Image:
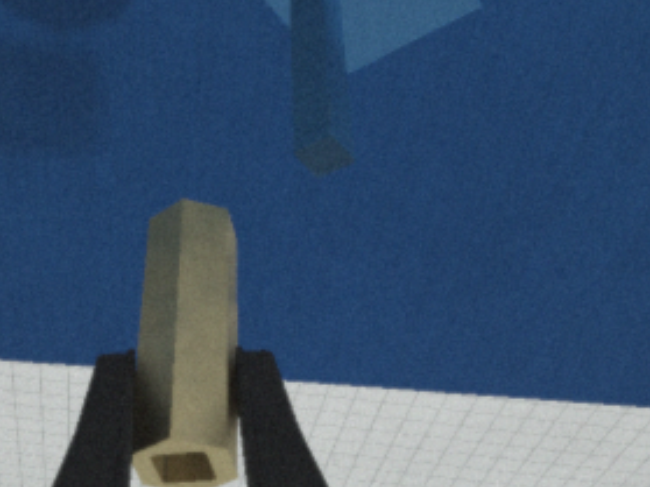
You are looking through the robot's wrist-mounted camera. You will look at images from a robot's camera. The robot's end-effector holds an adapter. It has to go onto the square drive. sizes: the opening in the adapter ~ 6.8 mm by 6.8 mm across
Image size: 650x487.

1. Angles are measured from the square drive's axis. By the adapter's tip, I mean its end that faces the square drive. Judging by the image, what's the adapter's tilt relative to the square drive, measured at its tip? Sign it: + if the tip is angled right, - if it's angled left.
-2°
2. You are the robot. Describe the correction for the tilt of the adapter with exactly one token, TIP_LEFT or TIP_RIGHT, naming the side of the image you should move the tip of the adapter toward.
TIP_RIGHT
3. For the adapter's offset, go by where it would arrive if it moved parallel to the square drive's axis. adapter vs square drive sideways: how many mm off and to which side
18.5 mm, left
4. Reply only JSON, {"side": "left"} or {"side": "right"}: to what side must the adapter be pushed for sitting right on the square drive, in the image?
{"side": "right"}
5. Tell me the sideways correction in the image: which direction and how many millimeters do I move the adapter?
Right, 18.5 mm
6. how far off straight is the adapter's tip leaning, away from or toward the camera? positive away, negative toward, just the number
+3°
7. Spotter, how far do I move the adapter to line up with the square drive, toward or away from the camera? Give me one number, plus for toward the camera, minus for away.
+13.4 mm
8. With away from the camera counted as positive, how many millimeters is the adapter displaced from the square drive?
13.4 mm
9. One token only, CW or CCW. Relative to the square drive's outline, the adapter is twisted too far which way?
CW
